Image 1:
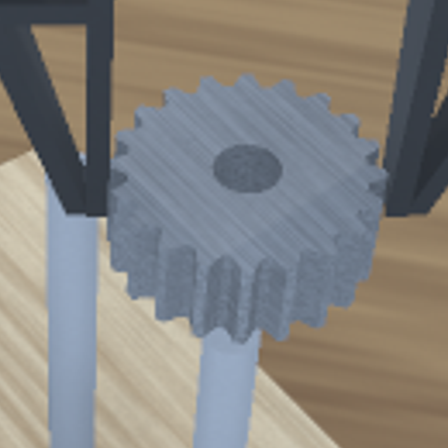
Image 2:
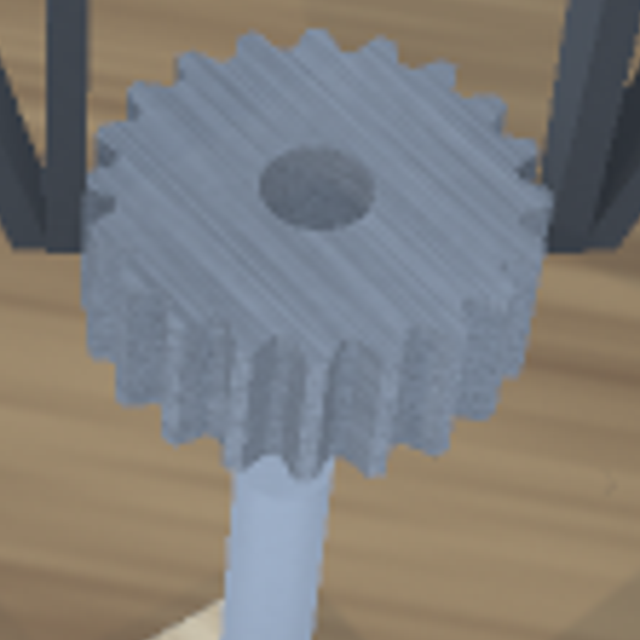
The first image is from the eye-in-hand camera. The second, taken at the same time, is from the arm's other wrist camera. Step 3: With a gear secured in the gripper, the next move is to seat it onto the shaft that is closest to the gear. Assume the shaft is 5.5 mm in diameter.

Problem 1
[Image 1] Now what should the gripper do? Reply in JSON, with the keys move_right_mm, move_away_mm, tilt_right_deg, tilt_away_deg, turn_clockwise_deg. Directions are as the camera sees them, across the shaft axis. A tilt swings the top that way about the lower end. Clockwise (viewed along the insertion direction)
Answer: {"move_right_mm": 0.2, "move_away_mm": 0.1, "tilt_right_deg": 0, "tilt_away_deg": 0, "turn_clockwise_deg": 0}
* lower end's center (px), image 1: (239, 241)
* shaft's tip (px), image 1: (232, 332)
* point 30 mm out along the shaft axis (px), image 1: (257, 91)
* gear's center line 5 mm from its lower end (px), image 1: (243, 202)
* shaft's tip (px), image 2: (284, 462)
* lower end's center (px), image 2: (304, 310)
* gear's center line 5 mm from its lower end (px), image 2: (311, 243)
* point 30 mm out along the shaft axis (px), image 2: (327, 60)
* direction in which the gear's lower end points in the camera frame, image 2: [0.00, 0.60, 0.80]
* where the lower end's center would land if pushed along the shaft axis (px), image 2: (288, 461)
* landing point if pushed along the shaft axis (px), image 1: (230, 332)
